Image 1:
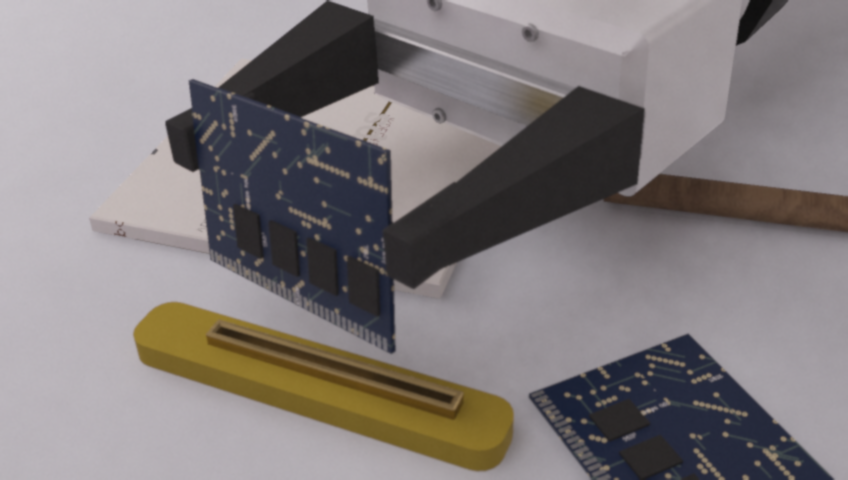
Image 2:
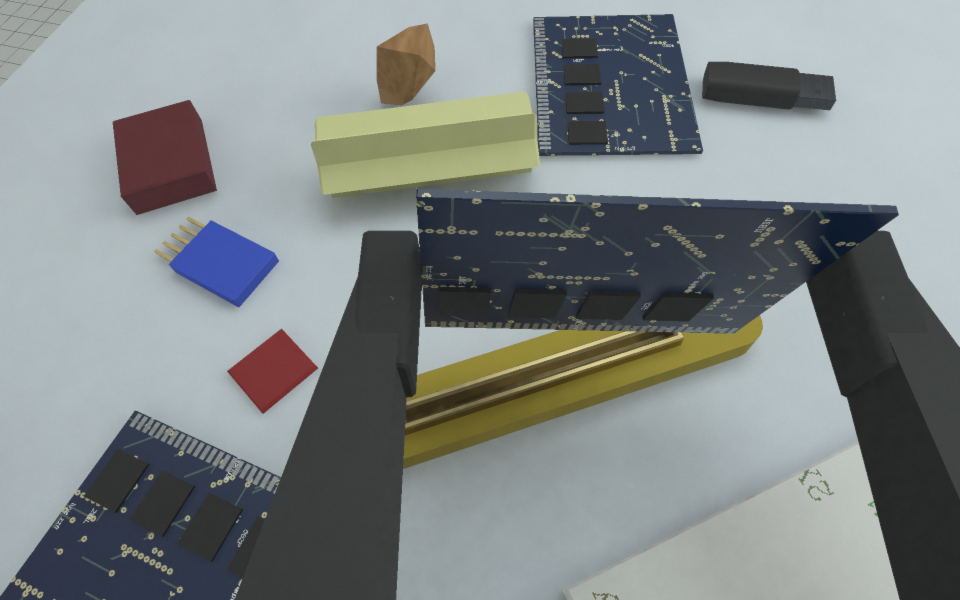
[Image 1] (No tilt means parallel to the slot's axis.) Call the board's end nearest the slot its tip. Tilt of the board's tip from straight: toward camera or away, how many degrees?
Toward, 9°
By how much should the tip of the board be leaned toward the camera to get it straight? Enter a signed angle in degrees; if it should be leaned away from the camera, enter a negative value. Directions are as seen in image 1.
-9°
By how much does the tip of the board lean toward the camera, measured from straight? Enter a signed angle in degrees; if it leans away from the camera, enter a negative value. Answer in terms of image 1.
9°
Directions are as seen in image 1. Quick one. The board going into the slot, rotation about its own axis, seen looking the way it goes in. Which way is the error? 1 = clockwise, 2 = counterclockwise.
1
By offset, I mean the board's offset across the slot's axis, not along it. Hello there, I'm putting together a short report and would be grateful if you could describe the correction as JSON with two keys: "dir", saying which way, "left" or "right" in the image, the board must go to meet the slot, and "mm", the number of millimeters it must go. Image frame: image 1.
{"dir": "right", "mm": 7.0}
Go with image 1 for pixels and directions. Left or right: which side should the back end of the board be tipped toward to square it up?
Left
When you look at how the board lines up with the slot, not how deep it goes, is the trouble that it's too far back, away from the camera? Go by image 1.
Yes
